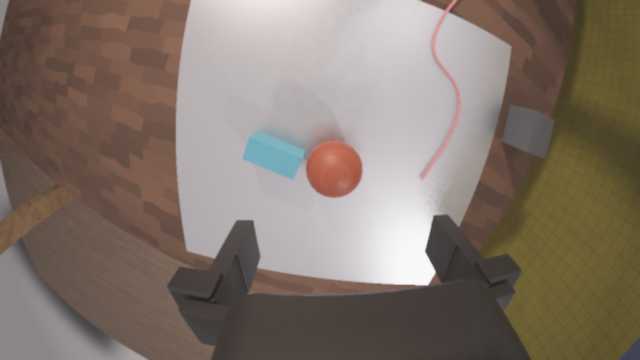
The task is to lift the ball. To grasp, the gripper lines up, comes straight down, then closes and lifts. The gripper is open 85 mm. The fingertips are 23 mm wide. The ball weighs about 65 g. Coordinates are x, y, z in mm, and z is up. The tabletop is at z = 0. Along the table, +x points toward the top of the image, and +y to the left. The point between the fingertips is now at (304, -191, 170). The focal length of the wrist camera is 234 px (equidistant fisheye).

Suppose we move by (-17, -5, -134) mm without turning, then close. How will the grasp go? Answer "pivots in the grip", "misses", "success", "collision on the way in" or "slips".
success

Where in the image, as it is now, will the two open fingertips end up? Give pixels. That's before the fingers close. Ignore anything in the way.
(296, 173) and (378, 172)
